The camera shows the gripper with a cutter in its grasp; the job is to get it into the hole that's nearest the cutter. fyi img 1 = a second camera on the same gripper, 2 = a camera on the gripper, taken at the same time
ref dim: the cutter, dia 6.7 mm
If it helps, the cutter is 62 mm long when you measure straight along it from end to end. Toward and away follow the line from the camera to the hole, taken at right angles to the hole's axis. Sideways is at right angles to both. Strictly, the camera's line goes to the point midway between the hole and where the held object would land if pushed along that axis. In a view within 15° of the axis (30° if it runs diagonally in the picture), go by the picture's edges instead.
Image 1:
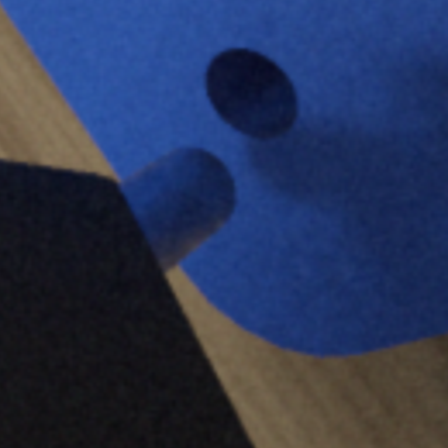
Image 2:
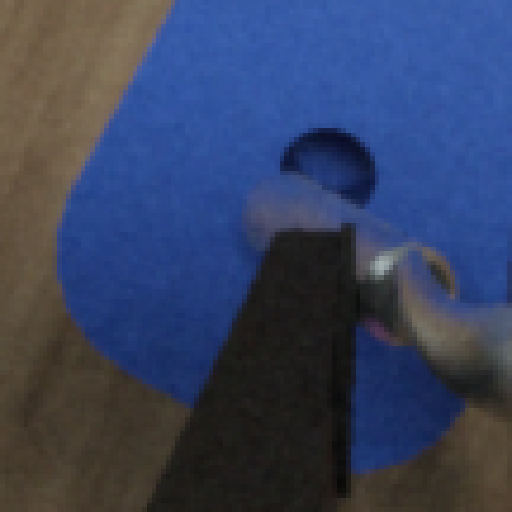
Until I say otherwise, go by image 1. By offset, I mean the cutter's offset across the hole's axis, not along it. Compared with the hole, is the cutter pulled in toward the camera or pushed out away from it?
Pushed out
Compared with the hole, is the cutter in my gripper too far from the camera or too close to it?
It's too far from the camera.
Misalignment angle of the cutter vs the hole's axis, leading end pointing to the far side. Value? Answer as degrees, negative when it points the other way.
21
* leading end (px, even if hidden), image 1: (195, 188)
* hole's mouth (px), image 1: (250, 94)
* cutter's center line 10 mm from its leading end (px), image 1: (147, 222)
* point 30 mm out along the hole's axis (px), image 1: (35, 315)
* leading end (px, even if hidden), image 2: (281, 213)
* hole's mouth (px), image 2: (327, 175)
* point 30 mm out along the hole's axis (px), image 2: (301, 258)
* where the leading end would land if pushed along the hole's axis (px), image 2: (290, 190)
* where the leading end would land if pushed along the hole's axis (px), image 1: (251, 129)
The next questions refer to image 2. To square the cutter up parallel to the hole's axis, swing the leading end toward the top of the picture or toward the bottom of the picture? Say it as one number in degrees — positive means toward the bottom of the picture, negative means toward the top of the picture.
0
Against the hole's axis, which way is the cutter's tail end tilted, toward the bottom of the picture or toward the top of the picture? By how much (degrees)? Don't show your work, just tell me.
0°
